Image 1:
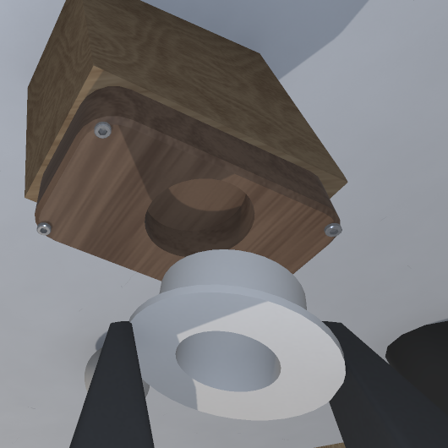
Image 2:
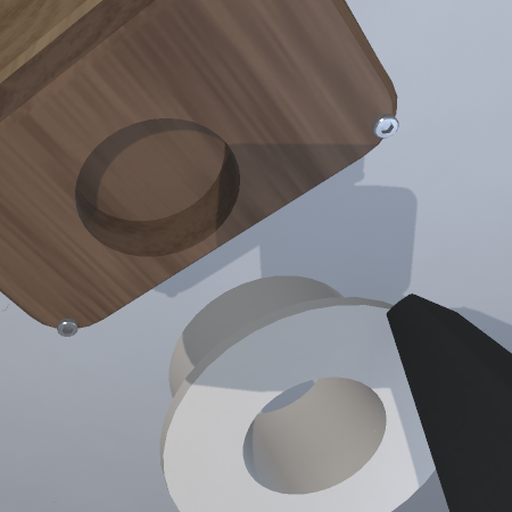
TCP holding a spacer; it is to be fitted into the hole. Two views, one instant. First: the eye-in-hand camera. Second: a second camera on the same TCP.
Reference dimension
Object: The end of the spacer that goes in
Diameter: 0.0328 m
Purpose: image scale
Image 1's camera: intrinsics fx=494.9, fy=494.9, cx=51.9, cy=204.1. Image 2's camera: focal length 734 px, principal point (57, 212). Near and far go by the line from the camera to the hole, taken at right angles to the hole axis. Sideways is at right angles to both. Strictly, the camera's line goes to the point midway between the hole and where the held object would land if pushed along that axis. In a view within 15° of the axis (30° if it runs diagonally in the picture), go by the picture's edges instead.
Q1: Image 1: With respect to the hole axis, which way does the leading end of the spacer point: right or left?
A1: right
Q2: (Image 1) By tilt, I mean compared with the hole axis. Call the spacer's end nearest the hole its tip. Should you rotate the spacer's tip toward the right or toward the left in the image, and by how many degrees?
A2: Toward the left, 11°
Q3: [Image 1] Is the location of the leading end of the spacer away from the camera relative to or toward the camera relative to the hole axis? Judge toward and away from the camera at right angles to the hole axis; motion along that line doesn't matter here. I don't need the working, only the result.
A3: toward
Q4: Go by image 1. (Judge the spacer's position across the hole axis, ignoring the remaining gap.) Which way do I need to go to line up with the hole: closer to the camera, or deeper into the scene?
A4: Deeper into the scene.
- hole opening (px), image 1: (198, 220)
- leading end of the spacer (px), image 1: (229, 299)
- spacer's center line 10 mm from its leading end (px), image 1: (227, 332)
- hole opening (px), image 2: (157, 191)
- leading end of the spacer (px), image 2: (266, 362)
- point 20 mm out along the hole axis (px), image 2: (174, 252)
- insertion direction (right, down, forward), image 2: [-0.05, -0.57, 0.82]
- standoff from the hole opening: 4.2 cm
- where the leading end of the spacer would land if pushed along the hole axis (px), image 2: (210, 213)
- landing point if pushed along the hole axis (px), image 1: (206, 189)
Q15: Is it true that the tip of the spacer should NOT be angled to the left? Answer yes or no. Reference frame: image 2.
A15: yes
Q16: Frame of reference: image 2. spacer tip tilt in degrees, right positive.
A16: -8
